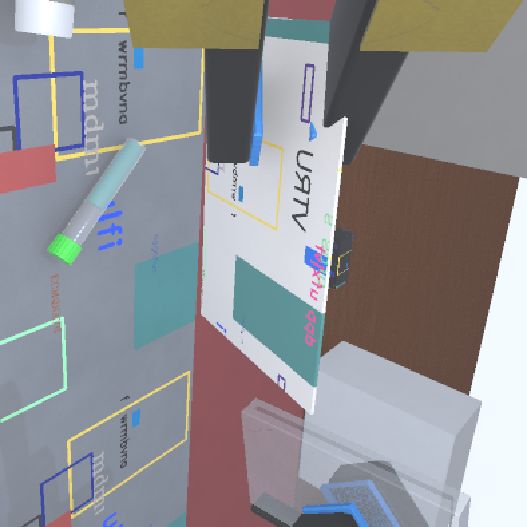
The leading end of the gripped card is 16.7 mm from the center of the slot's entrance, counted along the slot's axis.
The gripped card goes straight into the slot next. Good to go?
Not yet. Swing the gripped card's tail end 7° to the left and 4° toward the viewer, pivoting on its tip. Twist it 21° anticlockwise, as seen from its tail end. Move the gripped card 22.9 mm to the right and 16.0 mm toward the viewer. Then push it straight in.
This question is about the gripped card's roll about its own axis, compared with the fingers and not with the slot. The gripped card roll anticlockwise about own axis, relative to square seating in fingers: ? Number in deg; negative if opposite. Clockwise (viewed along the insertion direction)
30
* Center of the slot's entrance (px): (343, 448)
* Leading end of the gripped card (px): (249, 357)
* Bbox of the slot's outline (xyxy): [257, 407, 450, 499]
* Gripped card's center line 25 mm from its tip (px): (255, 272)
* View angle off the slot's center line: 46°
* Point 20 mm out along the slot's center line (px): (342, 384)
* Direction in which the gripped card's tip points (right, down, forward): [-0.03, 0.93, 0.36]
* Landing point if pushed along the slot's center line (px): (254, 407)
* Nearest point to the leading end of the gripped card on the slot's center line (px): (343, 395)
